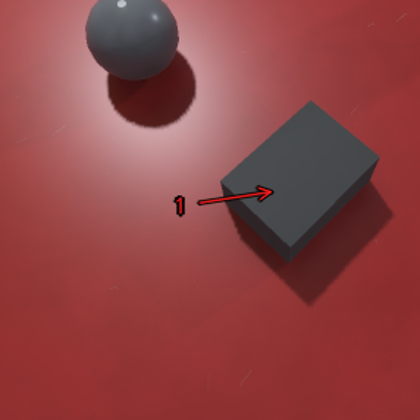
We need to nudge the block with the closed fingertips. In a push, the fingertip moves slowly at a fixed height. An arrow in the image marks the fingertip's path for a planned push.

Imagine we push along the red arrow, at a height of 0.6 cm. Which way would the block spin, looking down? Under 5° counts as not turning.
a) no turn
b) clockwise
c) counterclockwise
a

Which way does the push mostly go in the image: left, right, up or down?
right
